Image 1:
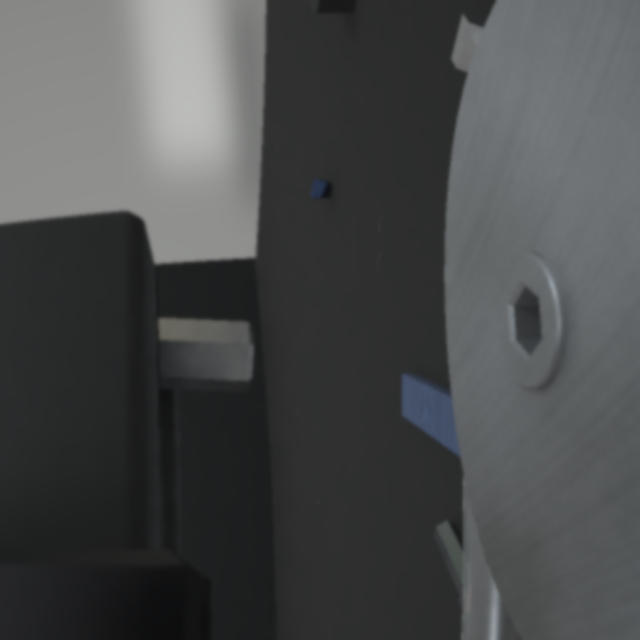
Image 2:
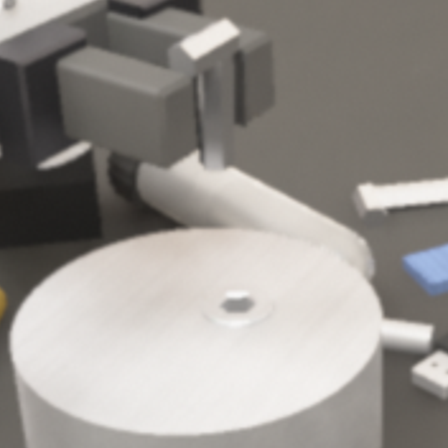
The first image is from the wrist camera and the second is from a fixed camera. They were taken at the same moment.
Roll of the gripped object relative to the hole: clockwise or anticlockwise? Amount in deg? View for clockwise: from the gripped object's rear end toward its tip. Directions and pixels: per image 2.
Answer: 10° clockwise
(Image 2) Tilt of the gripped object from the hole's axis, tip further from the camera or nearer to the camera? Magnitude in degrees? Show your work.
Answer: Tip at (217, 164)
30 mm back along its center line: (214, 55)
If it were straight, that would be at (209, 49)
The difference has a component of 4.8 px nearer to the camera
At about 1.66 px/mm, that's 4.8 / 1.66 = 2.9 mm
Its rear end leans asin(2.9 / 30) = 6° that way, so its tip points further from the camera
Final answer: 6° further
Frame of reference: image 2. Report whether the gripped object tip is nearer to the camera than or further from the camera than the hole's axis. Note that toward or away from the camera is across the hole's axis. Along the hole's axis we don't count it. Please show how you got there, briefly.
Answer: Image 2: tip at (217, 164), hole at (237, 302)
Image 1: tip at (251, 357), hole at (524, 321)
Let g be the gap along the axis, d the offset away from image 2's camera, and s the offset to the right in image 2
s ≈ -2.9 mm
In image 2 it looks 34.1 mm out along the axis: 0.84 g + 0.54 d = 34.1
In image 1 it looks 3.1 mm across the axis (down is positive): 0.91 d - 0.42 s = 3.1
Solving: g = 39.3 mm, d = 2.1 mm
Final answer: Further
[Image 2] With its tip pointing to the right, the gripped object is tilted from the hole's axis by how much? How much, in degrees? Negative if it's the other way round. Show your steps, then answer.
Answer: Tip at (217, 164)
30 mm back along its center line: (214, 55)
If it were straight, that would be at (209, 49)
The difference has a component of 4.9 px to the right
At about 4.29 px/mm, that's 4.9 / 4.29 = 1.1 mm
Its rear end leans asin(1.1 / 30) = 2° that way, so its tip points to the left
Final answer: -2
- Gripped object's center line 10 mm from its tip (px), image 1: (171, 353)
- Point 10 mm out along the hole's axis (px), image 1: (461, 323)
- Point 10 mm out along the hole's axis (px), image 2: (235, 269)
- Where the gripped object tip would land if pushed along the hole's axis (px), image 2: (226, 299)
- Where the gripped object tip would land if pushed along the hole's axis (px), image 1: (531, 343)
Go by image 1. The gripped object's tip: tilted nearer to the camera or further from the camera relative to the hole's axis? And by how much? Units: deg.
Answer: 0°
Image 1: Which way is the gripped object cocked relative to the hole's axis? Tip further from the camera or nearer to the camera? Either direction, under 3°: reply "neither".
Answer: neither
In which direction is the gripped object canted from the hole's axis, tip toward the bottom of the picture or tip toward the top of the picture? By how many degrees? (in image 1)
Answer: 6° down
